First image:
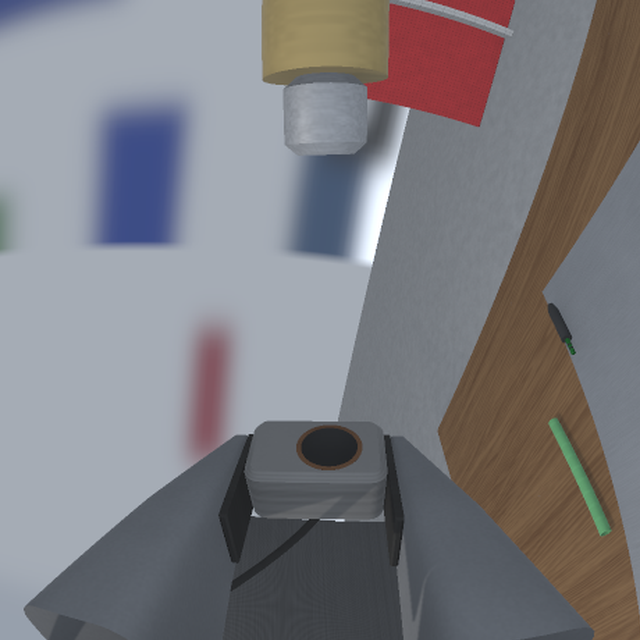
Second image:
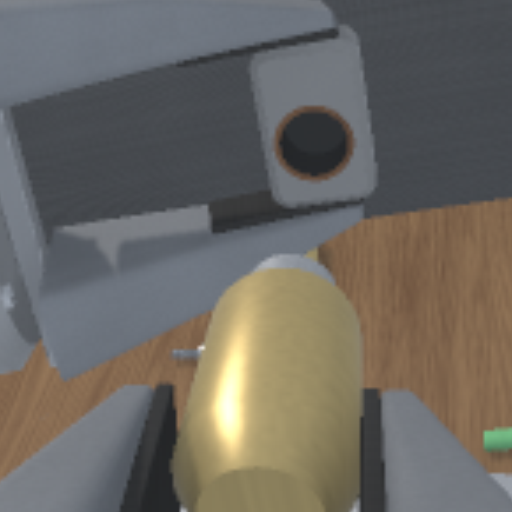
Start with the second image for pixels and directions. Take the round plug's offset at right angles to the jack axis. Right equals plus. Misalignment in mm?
-1.1 mm
